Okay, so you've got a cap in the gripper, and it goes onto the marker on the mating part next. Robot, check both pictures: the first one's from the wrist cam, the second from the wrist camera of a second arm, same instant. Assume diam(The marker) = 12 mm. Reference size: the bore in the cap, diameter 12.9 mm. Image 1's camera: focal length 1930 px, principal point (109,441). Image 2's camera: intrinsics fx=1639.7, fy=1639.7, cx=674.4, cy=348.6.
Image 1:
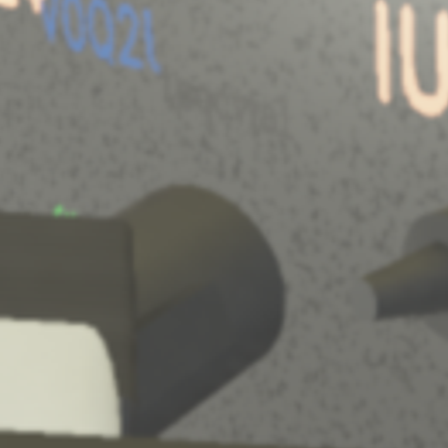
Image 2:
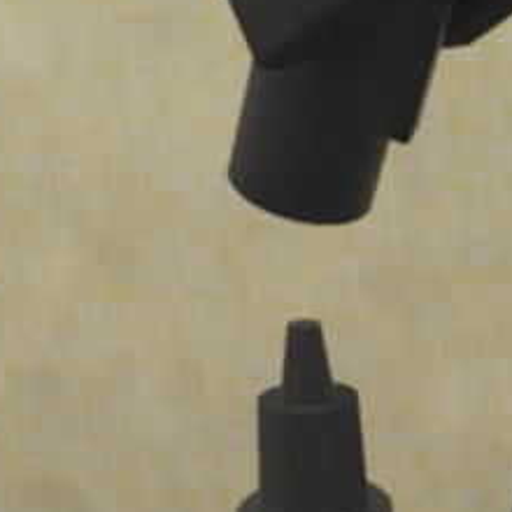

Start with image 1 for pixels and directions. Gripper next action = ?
Swing the cap's rear end 13° up in the image and 18° away from the camera, pivoting on its leading end. Move the cap 5.3 mm down in the image. Then slide it straight on.
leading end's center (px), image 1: (203,277)
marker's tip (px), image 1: (363,300)
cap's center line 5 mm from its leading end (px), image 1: (166,302)
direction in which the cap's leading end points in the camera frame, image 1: [0.60, -0.44, 0.67]
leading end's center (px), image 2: (300,189)
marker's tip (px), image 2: (303,323)
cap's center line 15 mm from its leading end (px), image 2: (331,63)
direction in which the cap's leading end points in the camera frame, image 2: [-0.32, 0.82, 0.48]
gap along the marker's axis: 13.5 mm
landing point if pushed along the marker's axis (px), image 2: (307,309)
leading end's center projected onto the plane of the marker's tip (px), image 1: (342,238)
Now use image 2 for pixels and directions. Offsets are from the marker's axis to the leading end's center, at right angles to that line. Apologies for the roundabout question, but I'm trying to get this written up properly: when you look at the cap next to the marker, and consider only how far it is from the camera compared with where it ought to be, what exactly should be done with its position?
Move it closer to the camera
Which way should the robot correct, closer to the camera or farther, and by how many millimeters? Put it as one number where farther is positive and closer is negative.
-5.3 mm
